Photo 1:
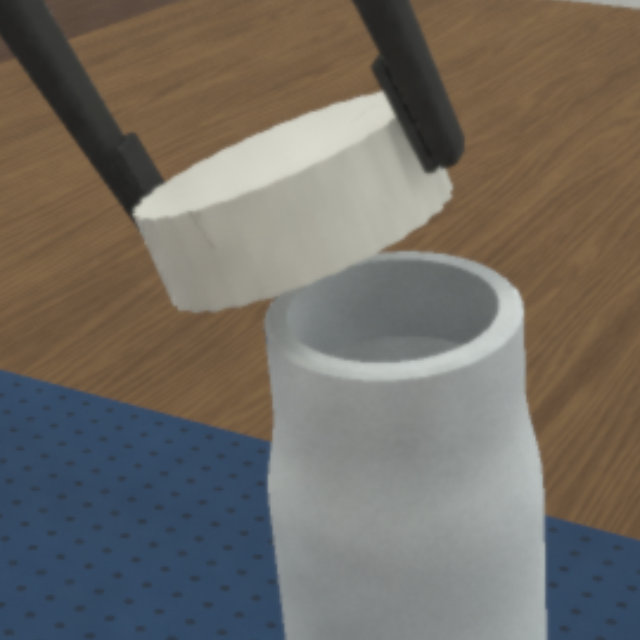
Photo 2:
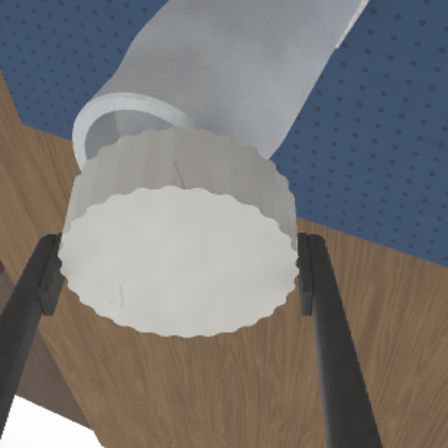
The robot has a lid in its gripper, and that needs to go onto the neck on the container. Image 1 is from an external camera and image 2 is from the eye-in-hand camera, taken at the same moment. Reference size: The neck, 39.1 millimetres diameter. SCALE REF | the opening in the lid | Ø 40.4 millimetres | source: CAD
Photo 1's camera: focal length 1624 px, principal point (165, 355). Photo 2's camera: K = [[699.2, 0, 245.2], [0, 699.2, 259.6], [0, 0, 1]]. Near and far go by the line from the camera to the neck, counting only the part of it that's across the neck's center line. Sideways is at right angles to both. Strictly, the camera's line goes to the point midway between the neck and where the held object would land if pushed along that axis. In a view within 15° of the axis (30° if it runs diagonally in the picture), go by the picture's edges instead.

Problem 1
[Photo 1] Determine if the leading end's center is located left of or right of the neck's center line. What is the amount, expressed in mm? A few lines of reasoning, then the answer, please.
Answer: Leading end at (310, 243), neck at (391, 308)
Gap along the axis ≈ 9.6 mm
Pushed straight on, it lands at (315, 299)
Its miss has a component of 74.9 px left
Scale that way ≈ 6.56 px/mm
Offset = 74.9 / 6.56 = 11.4 mm
=> left, 11.4 mm

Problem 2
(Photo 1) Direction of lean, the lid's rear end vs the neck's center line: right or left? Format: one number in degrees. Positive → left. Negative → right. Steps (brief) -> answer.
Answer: Leading end at (310, 243)
10 mm back along its center line: (285, 184)
If it were straight, that would be at (304, 184)
The difference has a component of 19.6 px left
At about 6.69 px/mm, that's 19.6 / 6.69 = 2.9 mm
Its rear end leans asin(2.9 / 10) = 17° that way, so its leading end points right
=> 17

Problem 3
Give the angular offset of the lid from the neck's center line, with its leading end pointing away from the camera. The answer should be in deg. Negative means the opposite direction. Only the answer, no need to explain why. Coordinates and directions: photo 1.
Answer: -12

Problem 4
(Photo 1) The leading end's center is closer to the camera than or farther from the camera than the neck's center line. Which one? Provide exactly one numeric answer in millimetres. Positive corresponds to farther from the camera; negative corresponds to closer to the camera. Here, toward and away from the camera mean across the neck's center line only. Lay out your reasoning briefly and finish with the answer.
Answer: Photo 1: leading end at (310, 243), neck at (391, 308)
Photo 2: leading end at (184, 214), neck at (150, 172)
Let g be the gap along the axis, d the offset away from photo 1's camera, and s the offset to the right in photo 1
s ≈ -11.4 mm
In photo 1 it looks 10.7 mm out along the axis: 0.87 g + 0.49 d + 0.01 s = 10.7
In photo 2 it looks 10.5 mm across the axis (right is positive): 0.84 d - 0.55 s = 10.5
Solving: g = 9.6 mm, d = 5.0 mm
=> 5.0
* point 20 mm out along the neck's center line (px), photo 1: (383, 188)
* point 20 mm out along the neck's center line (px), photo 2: (106, 232)
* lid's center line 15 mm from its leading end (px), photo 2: (179, 270)
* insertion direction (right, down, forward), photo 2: [0.35, -0.68, 0.64]
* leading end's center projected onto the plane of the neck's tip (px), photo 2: (202, 185)
